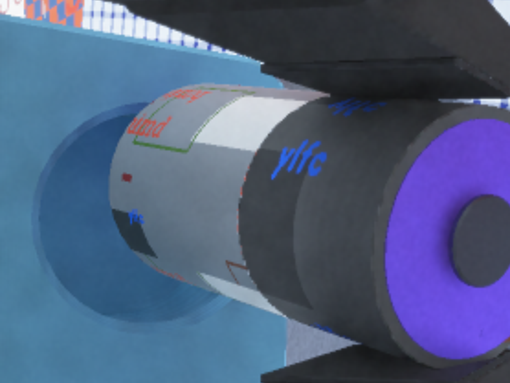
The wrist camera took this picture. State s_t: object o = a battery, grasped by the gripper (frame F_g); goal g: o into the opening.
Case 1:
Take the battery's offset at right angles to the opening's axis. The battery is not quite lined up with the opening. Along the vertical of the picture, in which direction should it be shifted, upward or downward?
Downward
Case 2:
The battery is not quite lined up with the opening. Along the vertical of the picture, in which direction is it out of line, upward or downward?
Upward
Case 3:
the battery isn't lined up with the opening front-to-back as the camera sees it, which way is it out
back, away from the camera
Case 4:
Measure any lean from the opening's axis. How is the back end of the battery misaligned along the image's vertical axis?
Tilted down
